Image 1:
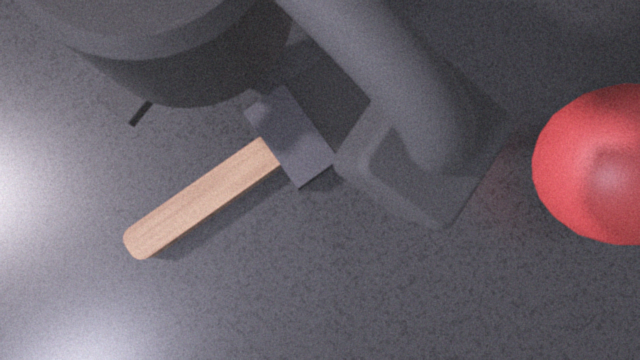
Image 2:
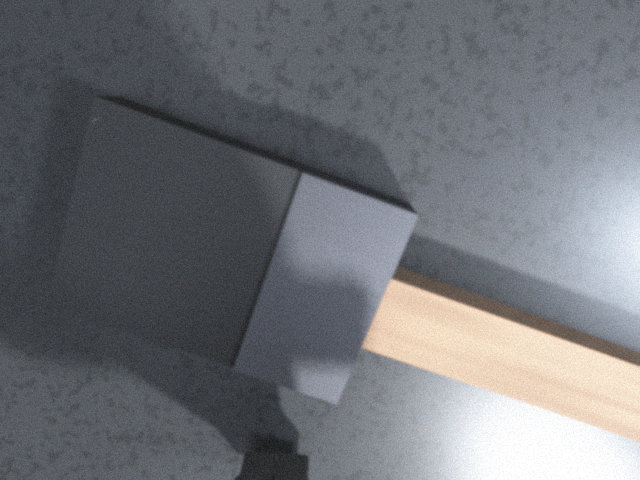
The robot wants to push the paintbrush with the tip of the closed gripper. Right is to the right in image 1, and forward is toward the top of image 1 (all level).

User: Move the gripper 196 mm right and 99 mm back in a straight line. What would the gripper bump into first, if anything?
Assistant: The paintbrush
